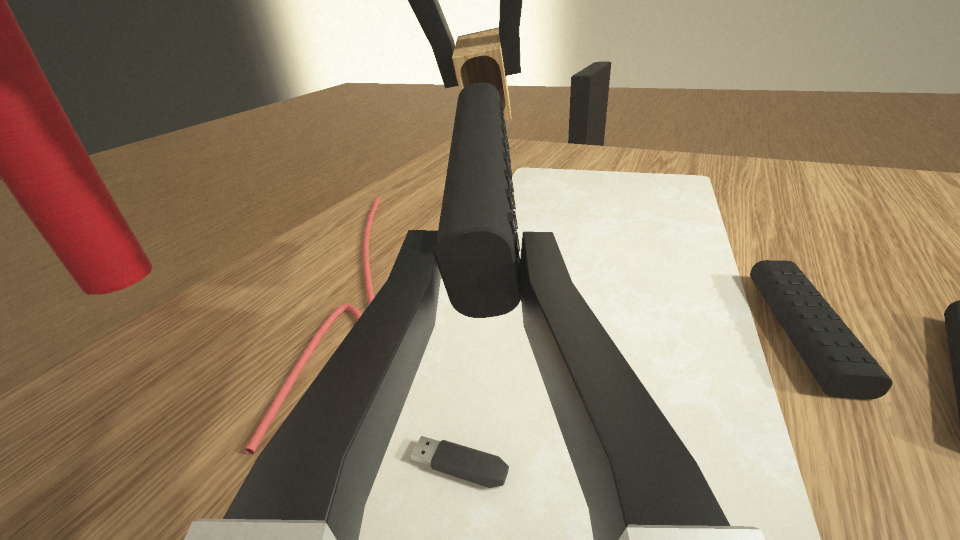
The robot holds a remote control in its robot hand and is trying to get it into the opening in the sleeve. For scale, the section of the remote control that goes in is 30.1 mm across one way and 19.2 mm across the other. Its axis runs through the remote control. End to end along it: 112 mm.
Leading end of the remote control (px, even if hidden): [482, 116]
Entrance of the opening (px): [483, 90]
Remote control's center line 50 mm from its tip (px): [481, 166]
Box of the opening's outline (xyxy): [460, 55, 505, 121]
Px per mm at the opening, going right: 2.0
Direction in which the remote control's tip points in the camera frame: [0.01, -0.65, 0.76]
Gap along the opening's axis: 24 mm

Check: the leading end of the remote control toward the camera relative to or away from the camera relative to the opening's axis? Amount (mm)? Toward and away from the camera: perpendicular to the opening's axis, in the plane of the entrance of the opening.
Away, 4 mm

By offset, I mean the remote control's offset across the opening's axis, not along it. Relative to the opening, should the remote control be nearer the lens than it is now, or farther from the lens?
Nearer

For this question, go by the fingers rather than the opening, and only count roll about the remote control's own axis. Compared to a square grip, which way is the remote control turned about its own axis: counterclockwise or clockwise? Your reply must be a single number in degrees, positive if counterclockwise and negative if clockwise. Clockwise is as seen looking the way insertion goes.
+12

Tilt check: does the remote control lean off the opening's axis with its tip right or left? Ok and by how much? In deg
0°
